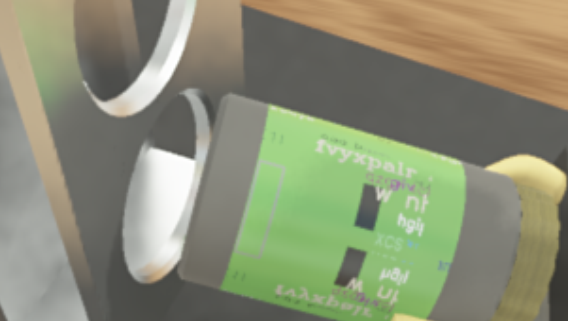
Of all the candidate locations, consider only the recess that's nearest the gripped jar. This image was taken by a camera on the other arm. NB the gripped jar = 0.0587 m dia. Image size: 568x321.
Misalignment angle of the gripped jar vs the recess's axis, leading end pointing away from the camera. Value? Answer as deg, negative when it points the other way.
-21
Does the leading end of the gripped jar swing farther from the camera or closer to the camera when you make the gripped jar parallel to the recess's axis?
farther
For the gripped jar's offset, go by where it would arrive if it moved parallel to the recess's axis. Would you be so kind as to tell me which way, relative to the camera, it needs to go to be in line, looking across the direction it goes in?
Away from the camera
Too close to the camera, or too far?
Too close.
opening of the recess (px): (174, 188)
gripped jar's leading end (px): (199, 185)
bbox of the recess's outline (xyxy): [126, 94, 214, 277]
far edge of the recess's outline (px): (205, 198)
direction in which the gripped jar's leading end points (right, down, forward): [-0.96, -0.25, -0.13]
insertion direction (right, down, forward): [-0.92, -0.32, 0.23]
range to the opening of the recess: 28.4 cm
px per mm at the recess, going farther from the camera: 1.2
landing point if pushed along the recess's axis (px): (157, 172)
